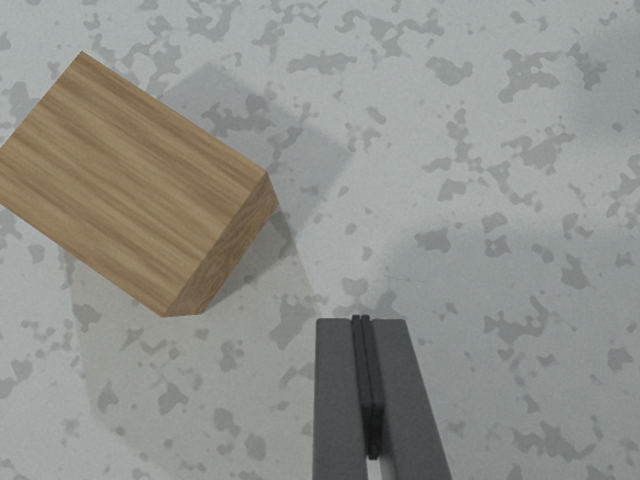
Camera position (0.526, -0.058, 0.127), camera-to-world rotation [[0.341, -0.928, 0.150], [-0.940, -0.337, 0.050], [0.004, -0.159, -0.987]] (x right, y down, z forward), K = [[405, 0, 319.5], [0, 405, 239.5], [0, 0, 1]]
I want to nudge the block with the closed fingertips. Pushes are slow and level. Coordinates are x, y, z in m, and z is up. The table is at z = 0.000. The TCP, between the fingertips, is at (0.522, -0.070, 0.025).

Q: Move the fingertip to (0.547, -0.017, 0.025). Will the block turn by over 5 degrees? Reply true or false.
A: true

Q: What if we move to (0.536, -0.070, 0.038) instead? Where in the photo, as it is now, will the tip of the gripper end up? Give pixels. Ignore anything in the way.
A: (385, 280)

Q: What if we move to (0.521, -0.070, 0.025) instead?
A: (358, 341)

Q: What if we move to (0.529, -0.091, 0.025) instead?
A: (448, 343)

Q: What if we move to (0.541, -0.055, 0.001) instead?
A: (324, 255)
